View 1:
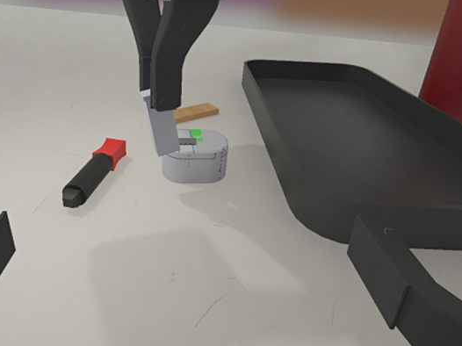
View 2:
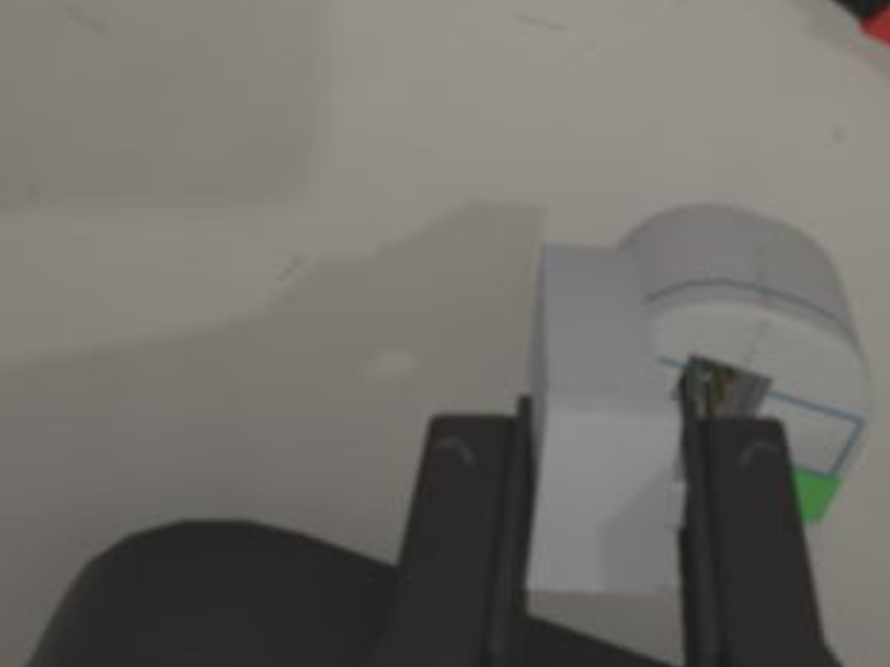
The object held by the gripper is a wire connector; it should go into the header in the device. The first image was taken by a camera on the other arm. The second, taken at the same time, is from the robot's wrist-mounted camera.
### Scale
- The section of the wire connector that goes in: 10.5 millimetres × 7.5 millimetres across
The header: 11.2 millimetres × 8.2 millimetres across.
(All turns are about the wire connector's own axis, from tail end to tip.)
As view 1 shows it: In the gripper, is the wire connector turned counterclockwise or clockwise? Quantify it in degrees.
clockwise, 6°
